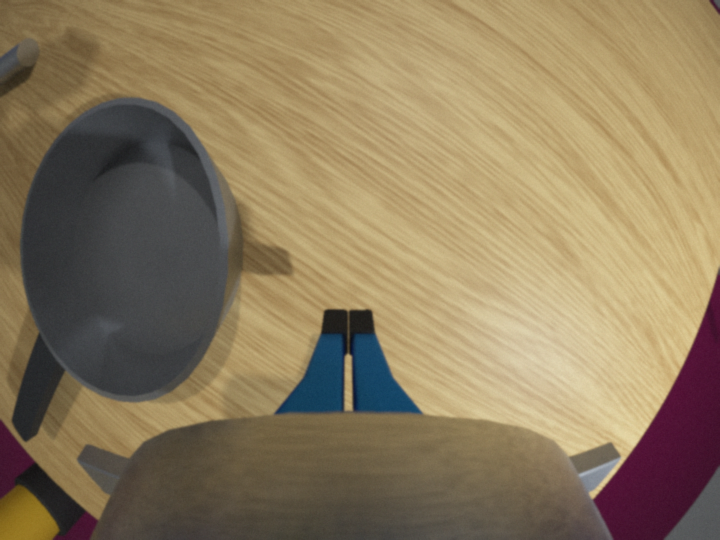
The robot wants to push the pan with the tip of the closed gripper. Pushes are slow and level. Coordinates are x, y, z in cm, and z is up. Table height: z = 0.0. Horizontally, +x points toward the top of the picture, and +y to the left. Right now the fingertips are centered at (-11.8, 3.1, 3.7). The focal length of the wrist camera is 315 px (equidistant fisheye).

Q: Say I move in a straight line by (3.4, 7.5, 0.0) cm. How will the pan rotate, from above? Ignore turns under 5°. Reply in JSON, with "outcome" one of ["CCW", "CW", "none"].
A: {"outcome": "CCW"}

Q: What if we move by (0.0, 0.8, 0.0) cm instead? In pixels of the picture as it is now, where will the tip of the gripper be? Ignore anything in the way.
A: (325, 321)

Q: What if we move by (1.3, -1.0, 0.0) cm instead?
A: (376, 287)

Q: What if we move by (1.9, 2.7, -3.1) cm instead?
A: (289, 264)
